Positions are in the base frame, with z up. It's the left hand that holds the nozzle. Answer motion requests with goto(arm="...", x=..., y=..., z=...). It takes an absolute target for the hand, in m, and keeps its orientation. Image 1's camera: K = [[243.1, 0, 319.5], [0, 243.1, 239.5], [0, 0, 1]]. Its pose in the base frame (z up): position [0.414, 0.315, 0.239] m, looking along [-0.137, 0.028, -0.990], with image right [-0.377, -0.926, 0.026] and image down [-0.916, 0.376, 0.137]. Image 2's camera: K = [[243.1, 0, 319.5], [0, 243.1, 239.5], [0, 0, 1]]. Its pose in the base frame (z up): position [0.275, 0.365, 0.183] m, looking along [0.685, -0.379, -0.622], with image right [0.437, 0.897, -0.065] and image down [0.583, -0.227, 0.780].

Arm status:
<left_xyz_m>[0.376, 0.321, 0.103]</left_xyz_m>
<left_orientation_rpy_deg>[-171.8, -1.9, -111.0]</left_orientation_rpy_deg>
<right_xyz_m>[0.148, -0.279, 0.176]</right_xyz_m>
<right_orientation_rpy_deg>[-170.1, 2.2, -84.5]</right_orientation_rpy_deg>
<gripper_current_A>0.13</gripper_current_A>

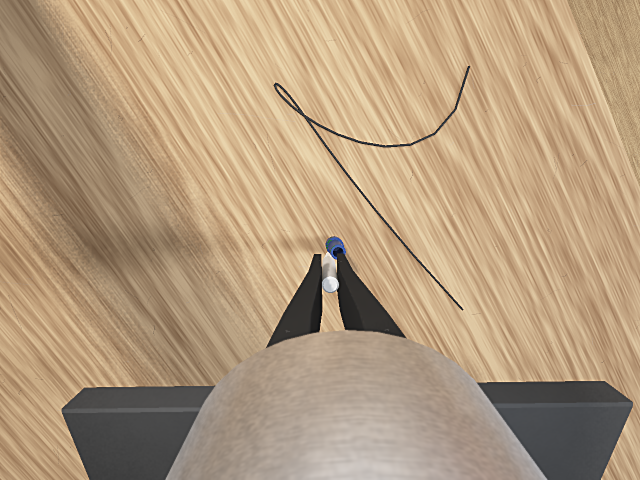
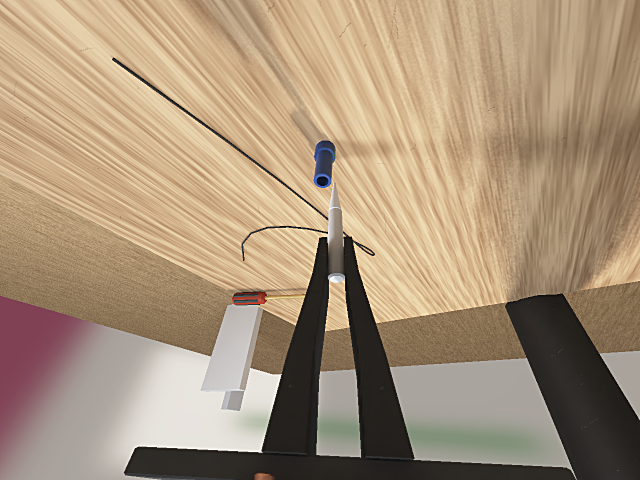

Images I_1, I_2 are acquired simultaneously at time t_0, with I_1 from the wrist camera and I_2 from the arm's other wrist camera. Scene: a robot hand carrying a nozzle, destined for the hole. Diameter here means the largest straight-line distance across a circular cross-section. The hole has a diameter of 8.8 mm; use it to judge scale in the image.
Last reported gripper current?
0.13 A
